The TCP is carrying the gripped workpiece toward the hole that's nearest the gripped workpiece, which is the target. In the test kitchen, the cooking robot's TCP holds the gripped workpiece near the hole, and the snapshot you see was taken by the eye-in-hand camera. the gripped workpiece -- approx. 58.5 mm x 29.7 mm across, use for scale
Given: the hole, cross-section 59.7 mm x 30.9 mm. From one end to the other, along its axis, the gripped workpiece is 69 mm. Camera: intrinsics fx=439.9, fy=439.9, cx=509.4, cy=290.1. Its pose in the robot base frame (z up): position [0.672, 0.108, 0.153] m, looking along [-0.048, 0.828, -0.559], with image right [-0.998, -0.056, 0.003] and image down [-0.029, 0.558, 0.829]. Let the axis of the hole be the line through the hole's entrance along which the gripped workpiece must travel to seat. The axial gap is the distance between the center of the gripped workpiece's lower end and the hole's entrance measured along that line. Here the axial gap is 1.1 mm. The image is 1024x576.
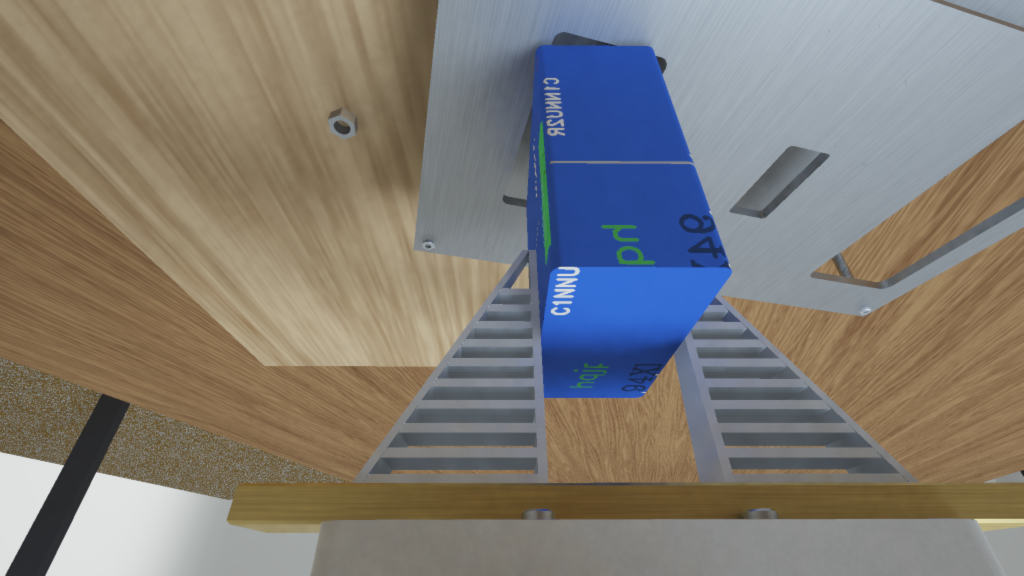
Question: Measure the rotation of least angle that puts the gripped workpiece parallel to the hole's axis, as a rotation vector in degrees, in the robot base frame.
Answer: [0, 0, 0]
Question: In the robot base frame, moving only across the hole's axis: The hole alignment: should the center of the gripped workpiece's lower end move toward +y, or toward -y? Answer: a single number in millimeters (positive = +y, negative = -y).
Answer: 0.3
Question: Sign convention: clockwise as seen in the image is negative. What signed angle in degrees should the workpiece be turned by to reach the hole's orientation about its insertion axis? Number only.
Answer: -13
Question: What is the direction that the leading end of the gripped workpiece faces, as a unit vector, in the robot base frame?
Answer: [0.00, 0.00, -1.00]
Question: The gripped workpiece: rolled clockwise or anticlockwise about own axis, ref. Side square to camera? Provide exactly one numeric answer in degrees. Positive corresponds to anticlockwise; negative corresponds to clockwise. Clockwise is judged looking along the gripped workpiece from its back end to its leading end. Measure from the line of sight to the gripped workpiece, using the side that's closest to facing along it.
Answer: -15
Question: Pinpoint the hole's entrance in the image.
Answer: [572, 142]
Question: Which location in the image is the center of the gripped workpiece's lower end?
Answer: [579, 144]
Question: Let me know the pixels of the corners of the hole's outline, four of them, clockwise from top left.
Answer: [556, 29], [670, 59], [583, 217], [501, 203]
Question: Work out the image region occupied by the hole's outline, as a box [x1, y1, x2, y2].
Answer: [501, 29, 670, 217]
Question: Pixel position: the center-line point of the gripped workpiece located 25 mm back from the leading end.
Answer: [587, 203]
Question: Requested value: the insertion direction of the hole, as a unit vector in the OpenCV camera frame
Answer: [0.00, -0.83, 0.56]
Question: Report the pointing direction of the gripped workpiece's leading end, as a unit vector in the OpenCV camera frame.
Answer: [0.00, -0.83, 0.56]
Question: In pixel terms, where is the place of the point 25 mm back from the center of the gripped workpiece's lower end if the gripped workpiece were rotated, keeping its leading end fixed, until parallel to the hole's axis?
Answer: [587, 203]
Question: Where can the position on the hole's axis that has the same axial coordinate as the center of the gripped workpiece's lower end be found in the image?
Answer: [573, 144]
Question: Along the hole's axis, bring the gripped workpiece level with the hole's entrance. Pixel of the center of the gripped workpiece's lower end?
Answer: [578, 142]
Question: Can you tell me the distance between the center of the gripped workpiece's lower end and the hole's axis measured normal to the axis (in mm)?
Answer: 1.9
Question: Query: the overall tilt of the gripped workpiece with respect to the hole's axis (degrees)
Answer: 0
